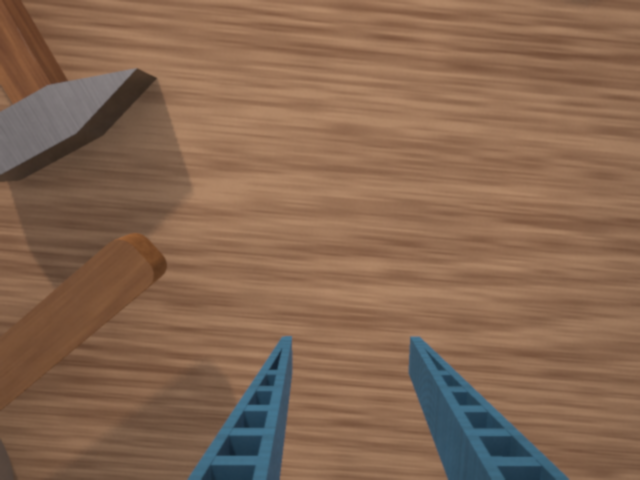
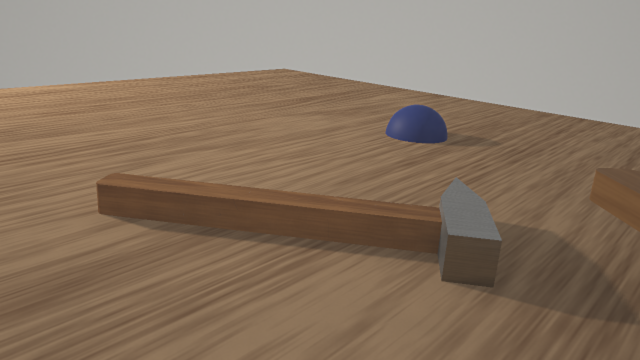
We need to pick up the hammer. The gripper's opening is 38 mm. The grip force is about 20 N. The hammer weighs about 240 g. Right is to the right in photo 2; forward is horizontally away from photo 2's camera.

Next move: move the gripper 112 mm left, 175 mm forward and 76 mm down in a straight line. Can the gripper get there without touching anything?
No
